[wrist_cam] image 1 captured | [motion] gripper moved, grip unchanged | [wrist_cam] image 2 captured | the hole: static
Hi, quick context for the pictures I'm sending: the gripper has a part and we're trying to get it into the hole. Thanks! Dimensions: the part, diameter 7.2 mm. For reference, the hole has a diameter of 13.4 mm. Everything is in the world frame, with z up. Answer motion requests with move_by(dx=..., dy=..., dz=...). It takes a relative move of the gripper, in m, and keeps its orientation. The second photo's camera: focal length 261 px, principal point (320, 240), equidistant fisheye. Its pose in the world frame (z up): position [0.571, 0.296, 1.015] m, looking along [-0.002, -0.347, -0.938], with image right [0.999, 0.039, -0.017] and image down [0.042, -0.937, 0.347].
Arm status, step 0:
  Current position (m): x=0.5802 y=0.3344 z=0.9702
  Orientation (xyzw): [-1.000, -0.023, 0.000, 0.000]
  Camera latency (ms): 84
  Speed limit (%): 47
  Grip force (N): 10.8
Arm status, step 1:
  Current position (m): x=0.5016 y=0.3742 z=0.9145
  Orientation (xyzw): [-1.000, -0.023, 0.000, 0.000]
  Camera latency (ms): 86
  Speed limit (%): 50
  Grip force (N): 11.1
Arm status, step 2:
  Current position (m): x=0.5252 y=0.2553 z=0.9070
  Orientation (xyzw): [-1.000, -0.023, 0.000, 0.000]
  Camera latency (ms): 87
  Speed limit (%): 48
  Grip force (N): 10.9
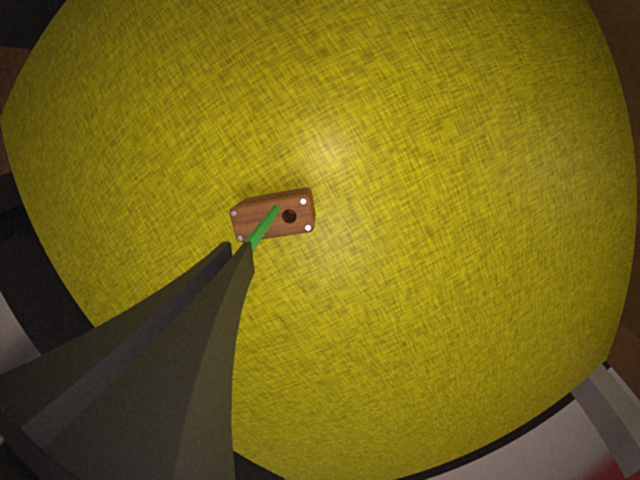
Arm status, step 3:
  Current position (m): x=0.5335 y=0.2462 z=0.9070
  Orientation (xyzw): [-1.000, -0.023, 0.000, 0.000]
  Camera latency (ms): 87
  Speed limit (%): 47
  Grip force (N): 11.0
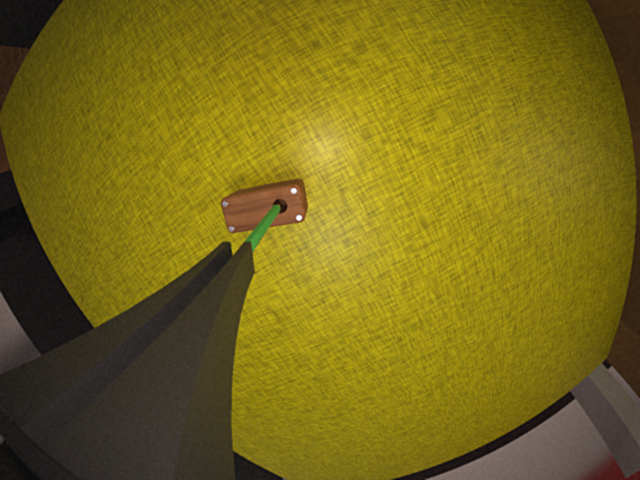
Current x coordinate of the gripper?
0.5335 m
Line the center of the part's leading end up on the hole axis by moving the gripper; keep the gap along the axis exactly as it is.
move_by(dx=0.0004, dy=-0.0014, dz=0.0000)
